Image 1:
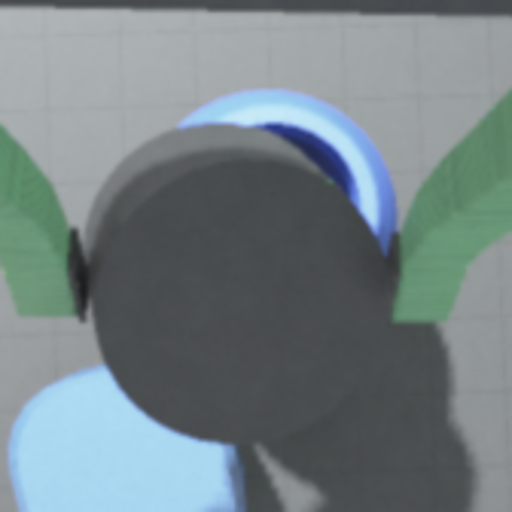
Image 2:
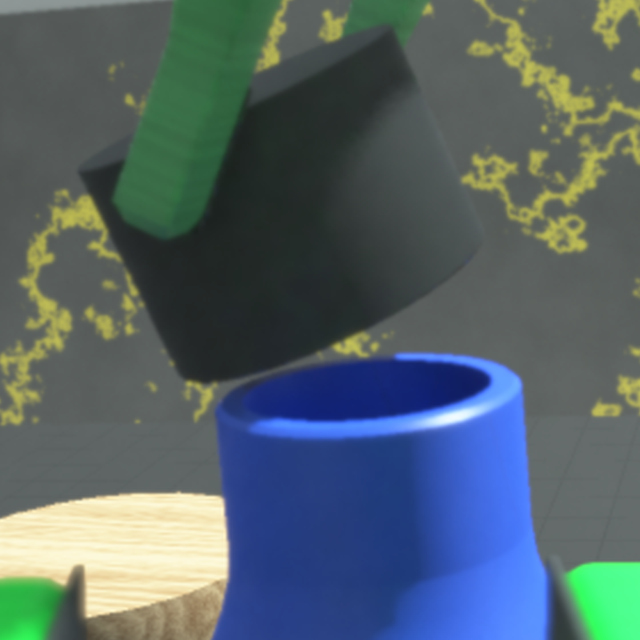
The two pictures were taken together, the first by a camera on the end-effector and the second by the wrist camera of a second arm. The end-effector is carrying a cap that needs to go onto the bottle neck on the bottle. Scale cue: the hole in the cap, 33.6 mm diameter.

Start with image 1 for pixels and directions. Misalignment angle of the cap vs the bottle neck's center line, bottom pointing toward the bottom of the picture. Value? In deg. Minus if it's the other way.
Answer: -17.4
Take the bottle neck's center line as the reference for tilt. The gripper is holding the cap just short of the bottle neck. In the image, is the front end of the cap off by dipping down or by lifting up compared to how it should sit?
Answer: up
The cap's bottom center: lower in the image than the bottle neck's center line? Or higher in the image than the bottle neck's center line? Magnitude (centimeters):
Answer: 0.62 cm lower
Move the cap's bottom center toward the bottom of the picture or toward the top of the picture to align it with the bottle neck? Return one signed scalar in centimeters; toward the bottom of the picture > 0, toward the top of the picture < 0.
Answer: -0.62
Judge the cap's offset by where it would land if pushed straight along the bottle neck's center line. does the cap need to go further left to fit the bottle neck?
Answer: no
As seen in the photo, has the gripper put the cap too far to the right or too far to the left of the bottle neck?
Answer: It has put it too far to the left.
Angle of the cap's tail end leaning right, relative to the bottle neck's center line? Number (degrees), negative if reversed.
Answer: 10.1
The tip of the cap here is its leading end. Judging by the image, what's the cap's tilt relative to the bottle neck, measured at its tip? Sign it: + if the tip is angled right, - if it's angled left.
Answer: -10.1°
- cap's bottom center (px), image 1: (214, 249)
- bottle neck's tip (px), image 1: (273, 209)
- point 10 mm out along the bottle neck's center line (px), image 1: (275, 205)
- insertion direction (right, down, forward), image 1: [-0.03, 0.04, 1.00]
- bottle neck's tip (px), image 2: (367, 388)
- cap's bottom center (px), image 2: (332, 299)
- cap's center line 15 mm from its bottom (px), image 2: (275, 178)
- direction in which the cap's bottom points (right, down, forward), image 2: [0.41, 0.90, 0.17]
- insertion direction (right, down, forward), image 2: [0.08, 0.99, 0.09]
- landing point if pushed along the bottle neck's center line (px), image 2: (337, 369)
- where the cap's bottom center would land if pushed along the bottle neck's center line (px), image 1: (215, 251)
